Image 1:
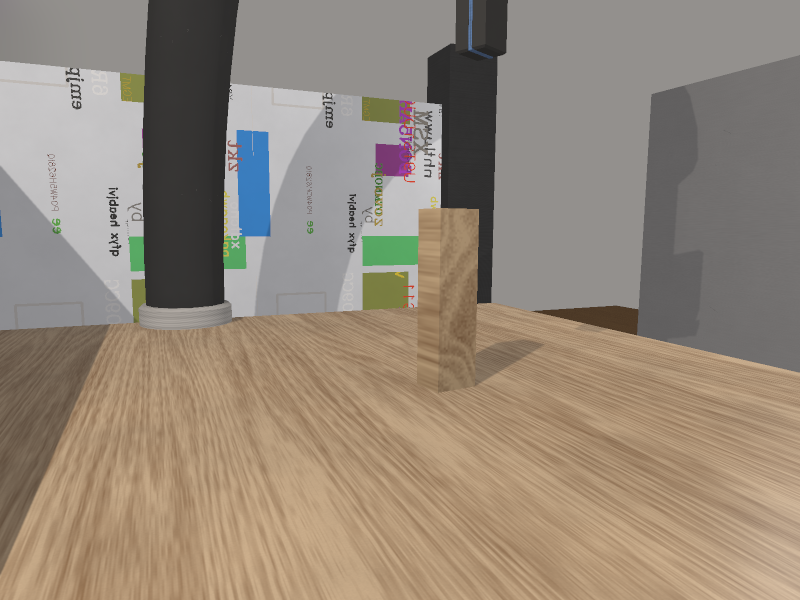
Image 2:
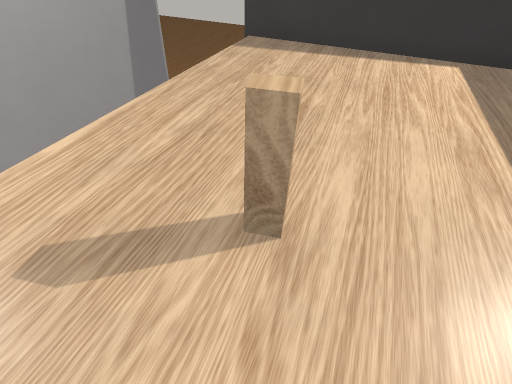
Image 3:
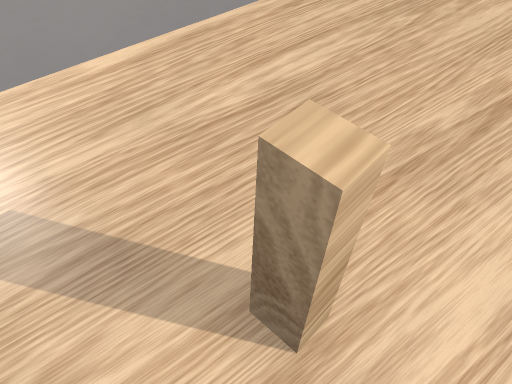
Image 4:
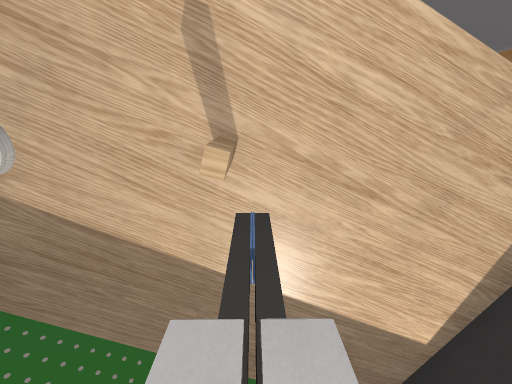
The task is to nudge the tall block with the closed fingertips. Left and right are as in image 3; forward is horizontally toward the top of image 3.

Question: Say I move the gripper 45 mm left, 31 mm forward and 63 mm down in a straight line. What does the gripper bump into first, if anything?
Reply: Nothing
